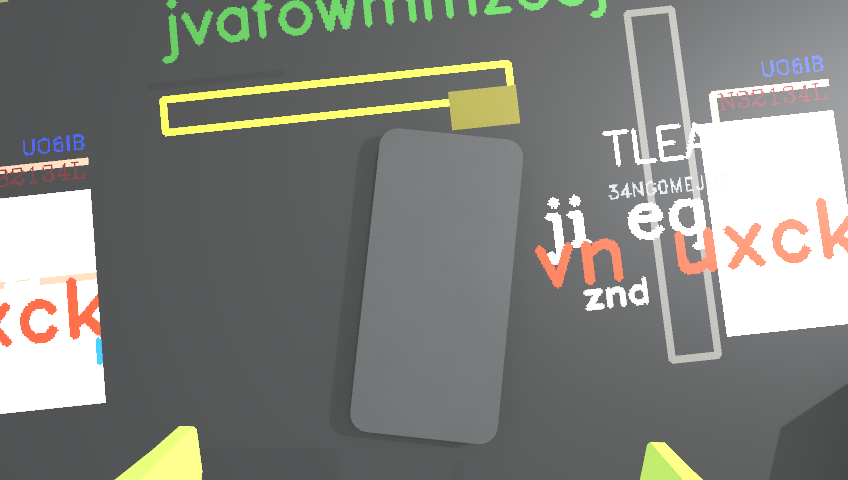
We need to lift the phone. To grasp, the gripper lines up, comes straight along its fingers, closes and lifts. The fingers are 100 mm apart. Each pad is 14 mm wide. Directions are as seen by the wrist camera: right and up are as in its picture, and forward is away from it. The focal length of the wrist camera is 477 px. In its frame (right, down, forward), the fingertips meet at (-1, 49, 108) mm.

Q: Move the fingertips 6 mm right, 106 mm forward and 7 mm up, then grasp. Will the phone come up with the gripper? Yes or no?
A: Yes

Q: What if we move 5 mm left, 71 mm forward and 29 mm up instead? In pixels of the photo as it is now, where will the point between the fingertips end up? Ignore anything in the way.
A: (409, 294)

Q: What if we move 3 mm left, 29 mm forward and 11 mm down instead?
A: (410, 449)

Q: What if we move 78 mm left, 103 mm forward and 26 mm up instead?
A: (244, 292)
